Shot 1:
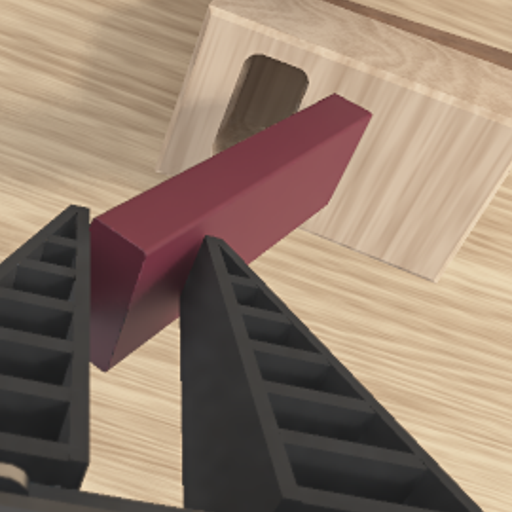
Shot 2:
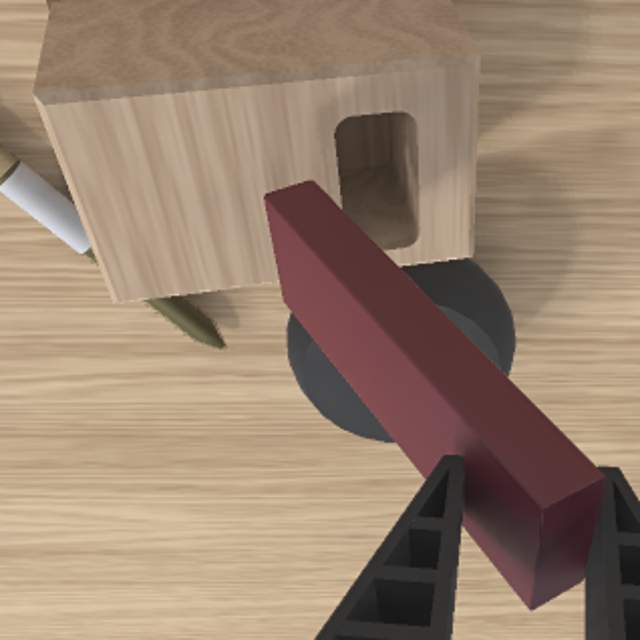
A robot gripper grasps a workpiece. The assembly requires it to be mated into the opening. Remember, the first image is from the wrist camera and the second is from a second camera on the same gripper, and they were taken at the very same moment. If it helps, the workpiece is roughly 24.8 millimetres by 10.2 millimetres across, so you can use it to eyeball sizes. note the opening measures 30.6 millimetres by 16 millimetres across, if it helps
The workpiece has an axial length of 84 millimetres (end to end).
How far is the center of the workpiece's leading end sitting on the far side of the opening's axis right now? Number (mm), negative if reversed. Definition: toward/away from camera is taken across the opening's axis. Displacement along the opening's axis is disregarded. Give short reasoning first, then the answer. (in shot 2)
Shot 2: leading end at (298, 244), opening at (379, 186)
Shot 1: leading end at (329, 151), opening at (257, 119)
Let g be the gap along the axis, d the offset away from shot 2's camera, and s the offset to the right in shot 2
s ≈ -18.3 mm
In shot 2 it looks 5.5 mm out along the axis: 0.54 g + 0.84 d + 0.08 s = 5.5
In shot 1 it looks 0.0 mm out along the axis: 0.38 g - 0.91 d + 0.14 s = 0.0
Solving: g = 10.5 mm, d = 1.6 mm
Final answer: +1.6

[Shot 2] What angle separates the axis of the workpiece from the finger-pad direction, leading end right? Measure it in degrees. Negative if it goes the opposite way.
-37

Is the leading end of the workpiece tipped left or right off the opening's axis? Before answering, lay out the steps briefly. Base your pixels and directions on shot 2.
Leading end at (298, 244)
50 mm back along its center line: (433, 398)
If it were straight, that would be at (331, 432)
The difference has a component of 107.3 px right
At about 6.39 px/mm, that's 107.3 / 6.39 = 16.8 mm
Its back end leans asin(16.8 / 50) = 20° that way, so its leading end points left
Final answer: Left
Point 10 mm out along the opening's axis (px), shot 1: (250, 135)
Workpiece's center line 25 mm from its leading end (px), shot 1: (279, 183)
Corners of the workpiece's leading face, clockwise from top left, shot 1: (333, 91), (374, 113), (326, 206), (290, 185)
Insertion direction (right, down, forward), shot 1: [0.30, -0.52, 0.80]
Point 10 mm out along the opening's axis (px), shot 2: (388, 214)
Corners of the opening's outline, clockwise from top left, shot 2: (332, 118), (417, 109), (420, 245), (347, 255)
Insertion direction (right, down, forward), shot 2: [-0.23, -0.74, 0.63]
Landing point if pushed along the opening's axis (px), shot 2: (292, 213)
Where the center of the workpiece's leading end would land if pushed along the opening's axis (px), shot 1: (333, 133)

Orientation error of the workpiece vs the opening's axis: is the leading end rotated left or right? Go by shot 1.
Right

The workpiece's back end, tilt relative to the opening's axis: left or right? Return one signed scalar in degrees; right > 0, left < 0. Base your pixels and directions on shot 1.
-20
